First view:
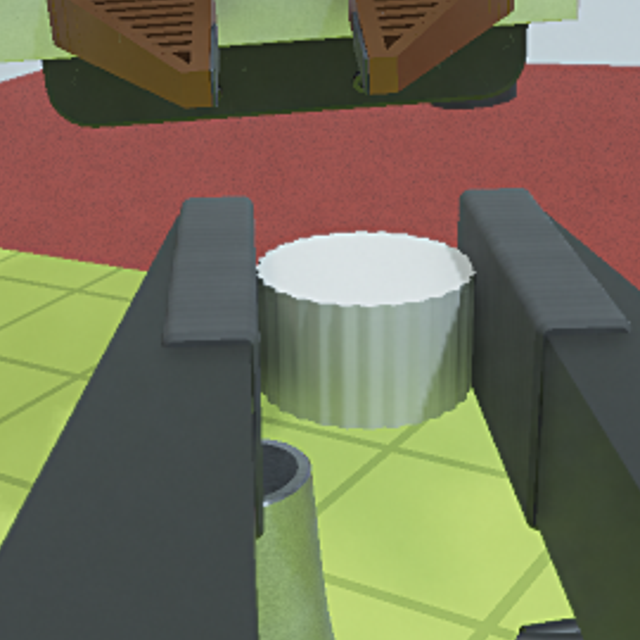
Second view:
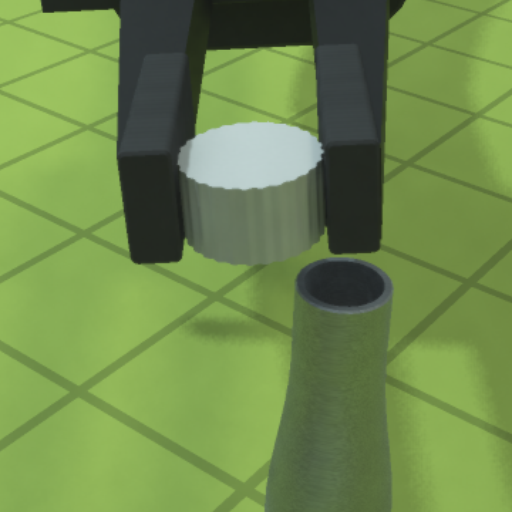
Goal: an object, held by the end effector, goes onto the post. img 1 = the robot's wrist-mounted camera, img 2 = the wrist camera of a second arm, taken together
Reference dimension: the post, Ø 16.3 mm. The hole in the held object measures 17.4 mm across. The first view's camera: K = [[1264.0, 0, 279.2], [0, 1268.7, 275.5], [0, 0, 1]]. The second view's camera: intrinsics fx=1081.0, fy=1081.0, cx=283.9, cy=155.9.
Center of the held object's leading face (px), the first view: [364, 381]
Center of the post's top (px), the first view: [238, 471]
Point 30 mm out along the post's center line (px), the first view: [204, 215]
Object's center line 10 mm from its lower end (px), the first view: [364, 294]
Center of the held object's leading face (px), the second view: [255, 226]
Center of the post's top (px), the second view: [344, 283]
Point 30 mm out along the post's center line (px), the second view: [356, 117]
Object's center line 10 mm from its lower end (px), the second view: [251, 171]
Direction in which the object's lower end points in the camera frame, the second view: [0.05, 0.89, 0.46]
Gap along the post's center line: 9.8 mm
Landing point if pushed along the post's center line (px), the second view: [253, 277]
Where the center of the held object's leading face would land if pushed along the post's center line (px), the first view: [372, 461]

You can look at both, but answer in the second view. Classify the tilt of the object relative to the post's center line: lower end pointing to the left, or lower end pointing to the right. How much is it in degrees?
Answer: Right, 5 degrees

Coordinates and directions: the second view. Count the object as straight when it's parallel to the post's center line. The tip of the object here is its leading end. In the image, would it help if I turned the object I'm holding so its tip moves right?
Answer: No

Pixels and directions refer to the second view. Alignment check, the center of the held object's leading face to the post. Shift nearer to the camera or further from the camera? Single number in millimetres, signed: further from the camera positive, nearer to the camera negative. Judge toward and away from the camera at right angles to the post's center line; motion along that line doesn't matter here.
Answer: -0.3

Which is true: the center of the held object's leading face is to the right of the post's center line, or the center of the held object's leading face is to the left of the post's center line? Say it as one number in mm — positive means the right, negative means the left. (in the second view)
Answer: -14.9

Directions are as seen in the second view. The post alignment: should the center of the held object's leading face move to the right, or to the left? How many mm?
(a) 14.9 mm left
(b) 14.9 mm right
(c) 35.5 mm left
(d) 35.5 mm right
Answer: b
